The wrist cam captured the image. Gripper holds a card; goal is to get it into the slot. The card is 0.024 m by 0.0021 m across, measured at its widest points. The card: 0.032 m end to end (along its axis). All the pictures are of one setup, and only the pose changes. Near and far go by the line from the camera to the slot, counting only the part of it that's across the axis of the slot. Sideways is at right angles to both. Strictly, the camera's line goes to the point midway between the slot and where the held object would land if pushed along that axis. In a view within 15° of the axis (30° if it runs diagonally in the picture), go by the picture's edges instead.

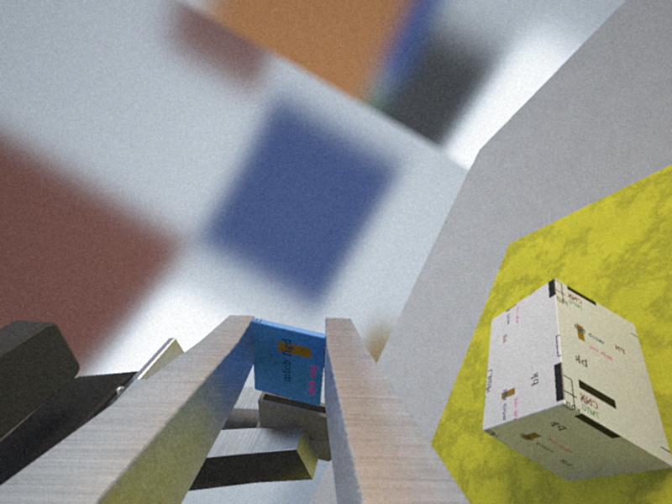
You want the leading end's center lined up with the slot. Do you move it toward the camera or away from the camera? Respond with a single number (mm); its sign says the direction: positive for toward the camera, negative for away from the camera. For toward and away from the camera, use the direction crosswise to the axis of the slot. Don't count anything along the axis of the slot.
1.0

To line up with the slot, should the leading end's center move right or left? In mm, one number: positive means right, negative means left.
2.9

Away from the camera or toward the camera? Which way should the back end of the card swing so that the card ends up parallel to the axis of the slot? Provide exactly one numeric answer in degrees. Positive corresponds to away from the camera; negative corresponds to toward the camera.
2

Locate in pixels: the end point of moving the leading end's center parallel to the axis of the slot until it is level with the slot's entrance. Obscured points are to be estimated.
(287, 401)

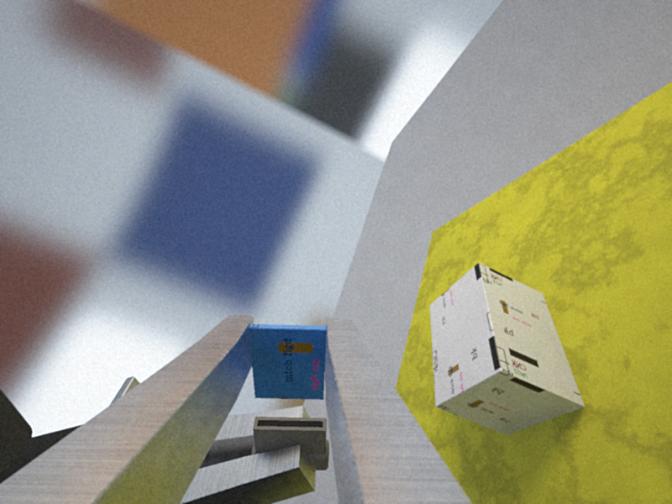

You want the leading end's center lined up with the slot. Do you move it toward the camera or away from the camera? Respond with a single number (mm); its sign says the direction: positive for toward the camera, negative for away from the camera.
0.0

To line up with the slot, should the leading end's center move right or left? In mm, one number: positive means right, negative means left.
0.0

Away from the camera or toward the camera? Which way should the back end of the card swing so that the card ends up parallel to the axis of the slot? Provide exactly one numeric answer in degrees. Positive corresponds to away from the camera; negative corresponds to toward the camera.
0

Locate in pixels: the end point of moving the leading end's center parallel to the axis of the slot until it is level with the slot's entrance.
(290, 423)

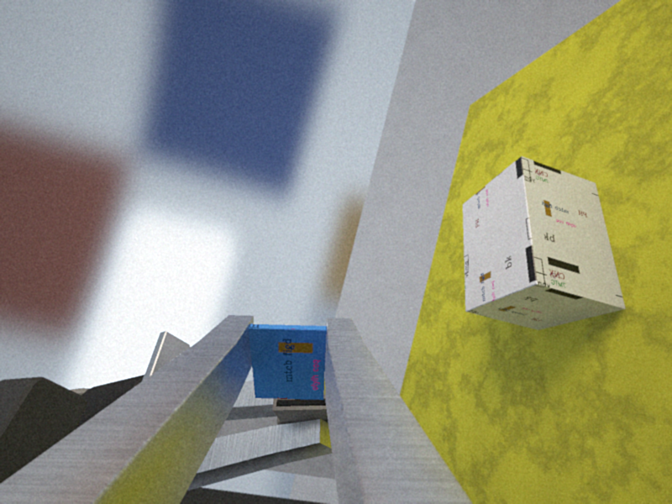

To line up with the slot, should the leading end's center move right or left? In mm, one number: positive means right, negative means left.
5.1

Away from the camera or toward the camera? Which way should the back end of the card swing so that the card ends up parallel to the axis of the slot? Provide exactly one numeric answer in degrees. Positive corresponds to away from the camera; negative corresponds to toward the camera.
-14

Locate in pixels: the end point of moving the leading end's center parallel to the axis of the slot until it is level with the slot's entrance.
(295, 407)

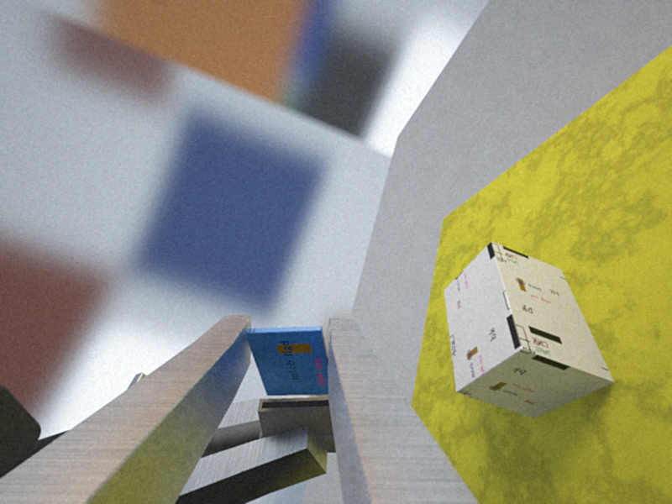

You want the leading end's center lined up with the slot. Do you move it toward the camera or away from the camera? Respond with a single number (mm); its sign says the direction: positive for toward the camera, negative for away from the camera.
1.7

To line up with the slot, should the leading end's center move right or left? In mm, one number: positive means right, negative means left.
-1.9

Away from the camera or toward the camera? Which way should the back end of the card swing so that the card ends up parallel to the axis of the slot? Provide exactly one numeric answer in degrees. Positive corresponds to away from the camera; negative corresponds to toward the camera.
4

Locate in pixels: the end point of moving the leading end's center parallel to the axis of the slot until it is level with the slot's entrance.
(301, 399)

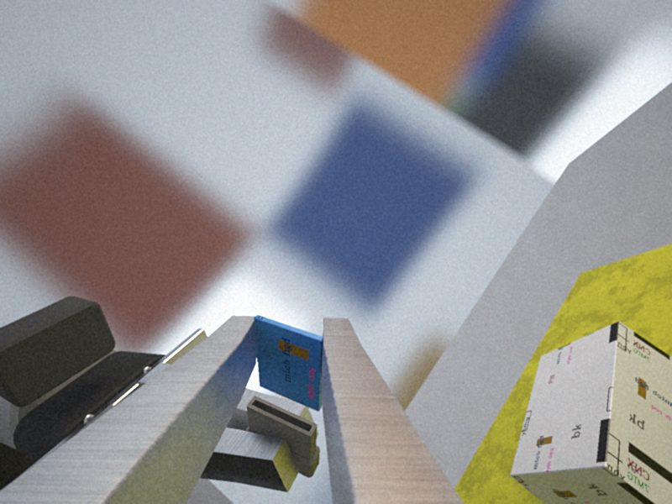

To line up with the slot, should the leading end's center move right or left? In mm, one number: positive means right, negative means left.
-3.1

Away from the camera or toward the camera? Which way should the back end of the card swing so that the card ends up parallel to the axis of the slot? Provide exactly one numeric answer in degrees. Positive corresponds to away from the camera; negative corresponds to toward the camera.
0

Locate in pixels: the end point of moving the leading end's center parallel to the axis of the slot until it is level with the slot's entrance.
(289, 414)

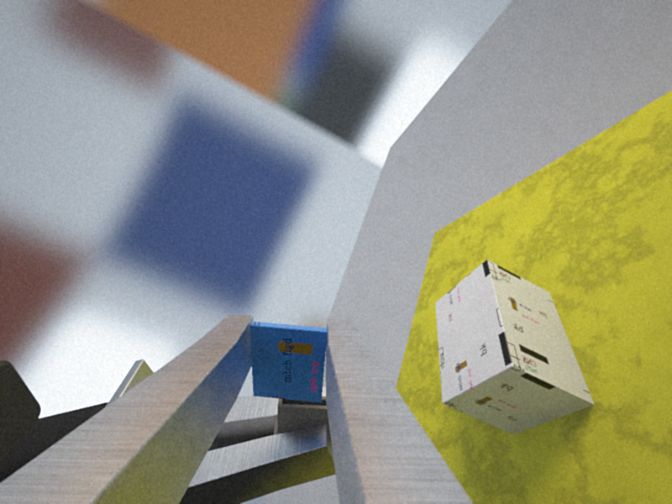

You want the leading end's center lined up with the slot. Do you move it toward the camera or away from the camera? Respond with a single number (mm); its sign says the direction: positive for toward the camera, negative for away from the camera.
-0.5

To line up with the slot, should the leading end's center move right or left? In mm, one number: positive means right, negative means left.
10.1

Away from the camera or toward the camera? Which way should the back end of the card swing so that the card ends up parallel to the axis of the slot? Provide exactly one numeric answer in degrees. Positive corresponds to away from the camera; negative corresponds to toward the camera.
0

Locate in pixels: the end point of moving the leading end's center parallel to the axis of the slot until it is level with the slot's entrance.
(287, 402)
